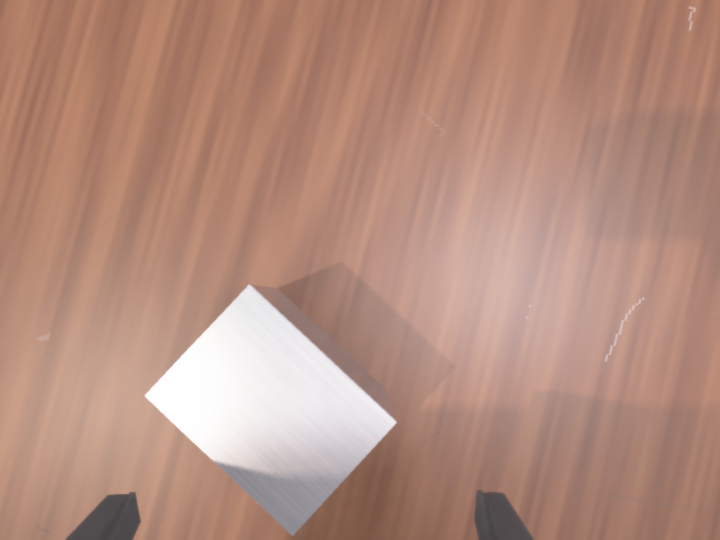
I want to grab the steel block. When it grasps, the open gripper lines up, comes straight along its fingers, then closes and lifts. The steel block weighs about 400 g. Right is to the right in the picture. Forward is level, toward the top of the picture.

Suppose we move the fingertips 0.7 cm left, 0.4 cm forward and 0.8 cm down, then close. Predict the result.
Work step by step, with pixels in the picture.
Open fingertips: (120, 470) and (431, 468)
Their height above the table: 4.6 cm
Way in: clear.
Between the pads: nothing. They close 0.4 cm short of it.
Answer: The fingers miss it, and close on air.

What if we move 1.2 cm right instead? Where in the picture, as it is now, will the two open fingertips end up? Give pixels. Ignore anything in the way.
(204, 506) and (541, 504)

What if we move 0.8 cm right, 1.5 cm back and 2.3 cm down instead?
(215, 538) and (494, 537)
